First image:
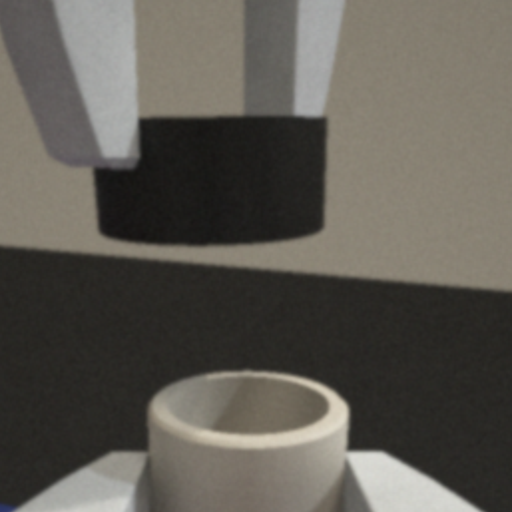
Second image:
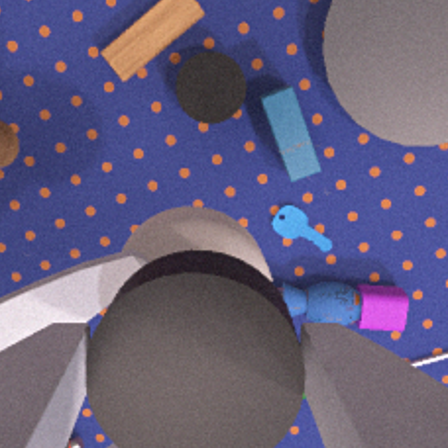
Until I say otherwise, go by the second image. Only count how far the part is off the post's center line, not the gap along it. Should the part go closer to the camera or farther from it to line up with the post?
Farther
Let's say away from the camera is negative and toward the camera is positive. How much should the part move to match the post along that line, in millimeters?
-10.4 mm
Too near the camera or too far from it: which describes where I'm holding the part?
Too near the camera.
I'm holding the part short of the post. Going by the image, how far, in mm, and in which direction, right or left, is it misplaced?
2.1 mm, right
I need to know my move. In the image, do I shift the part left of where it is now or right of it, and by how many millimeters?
Left of it, 2.1 mm
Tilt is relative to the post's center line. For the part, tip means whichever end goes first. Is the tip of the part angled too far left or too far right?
Too far right
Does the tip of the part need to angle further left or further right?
Further left
